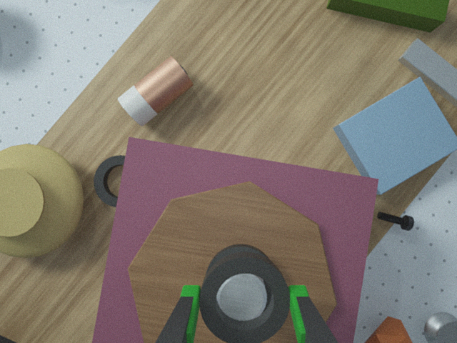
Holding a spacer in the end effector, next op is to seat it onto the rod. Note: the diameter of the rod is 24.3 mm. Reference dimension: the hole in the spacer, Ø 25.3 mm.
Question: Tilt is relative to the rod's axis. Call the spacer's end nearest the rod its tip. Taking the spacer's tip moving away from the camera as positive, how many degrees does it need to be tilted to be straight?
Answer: 5°
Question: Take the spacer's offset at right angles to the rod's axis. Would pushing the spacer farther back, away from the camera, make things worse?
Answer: No
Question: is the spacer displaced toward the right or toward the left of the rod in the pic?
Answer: toward the right
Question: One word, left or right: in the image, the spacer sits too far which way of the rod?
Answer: right
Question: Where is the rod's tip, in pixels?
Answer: (241, 299)
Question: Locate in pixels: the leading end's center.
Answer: (244, 293)
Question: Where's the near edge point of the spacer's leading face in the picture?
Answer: (242, 251)
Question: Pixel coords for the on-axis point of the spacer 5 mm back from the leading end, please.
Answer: (244, 299)
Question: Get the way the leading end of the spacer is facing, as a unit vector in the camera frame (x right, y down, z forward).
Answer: [-0.03, -0.06, 1.00]
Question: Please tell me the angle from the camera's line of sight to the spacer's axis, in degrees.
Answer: 25°
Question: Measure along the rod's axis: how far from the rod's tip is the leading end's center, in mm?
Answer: 3.2 mm
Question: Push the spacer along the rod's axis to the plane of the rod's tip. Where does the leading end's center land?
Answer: (243, 291)
